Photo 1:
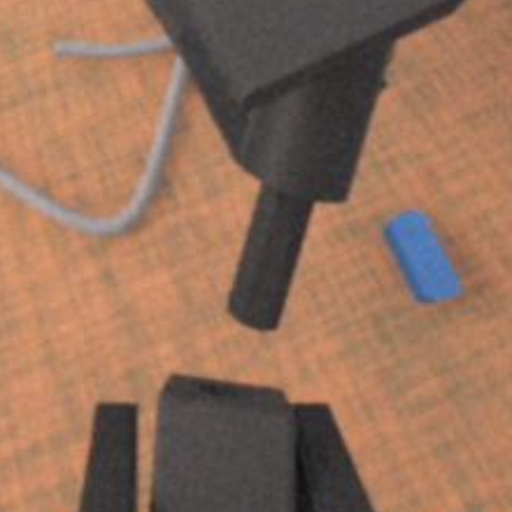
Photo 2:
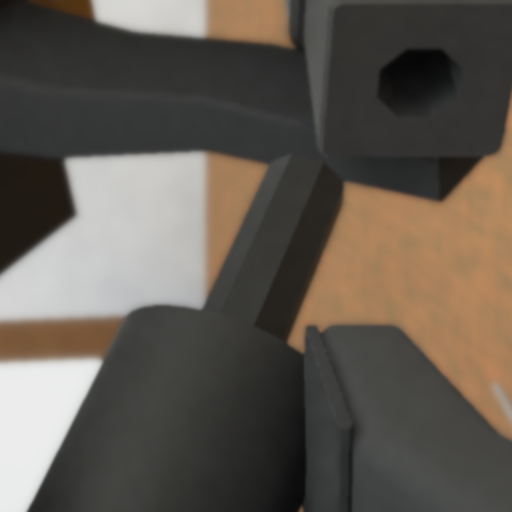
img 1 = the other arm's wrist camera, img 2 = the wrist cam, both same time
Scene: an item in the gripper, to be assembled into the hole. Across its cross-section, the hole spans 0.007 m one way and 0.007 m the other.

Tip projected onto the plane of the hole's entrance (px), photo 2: x=299, y=108
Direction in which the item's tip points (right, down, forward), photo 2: [0.37, -0.73, 0.57]
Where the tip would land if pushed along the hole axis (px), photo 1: x=248, y=412
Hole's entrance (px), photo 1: x=225, y=391
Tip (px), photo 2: x=307, y=181
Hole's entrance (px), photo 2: x=419, y=83
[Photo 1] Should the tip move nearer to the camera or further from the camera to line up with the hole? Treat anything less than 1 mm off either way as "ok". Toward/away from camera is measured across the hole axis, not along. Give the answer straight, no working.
Further
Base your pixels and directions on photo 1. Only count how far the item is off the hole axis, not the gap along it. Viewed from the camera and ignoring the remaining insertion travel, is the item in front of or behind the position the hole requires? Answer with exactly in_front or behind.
in_front
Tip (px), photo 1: x=251, y=315
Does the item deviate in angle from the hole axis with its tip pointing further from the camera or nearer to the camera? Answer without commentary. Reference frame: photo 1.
Further
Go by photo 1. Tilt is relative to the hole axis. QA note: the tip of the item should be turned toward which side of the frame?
Right
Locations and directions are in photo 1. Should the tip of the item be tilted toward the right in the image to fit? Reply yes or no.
yes
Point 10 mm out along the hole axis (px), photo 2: x=438, y=155
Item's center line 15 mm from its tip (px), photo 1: x=285, y=197
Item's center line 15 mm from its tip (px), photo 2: x=241, y=334
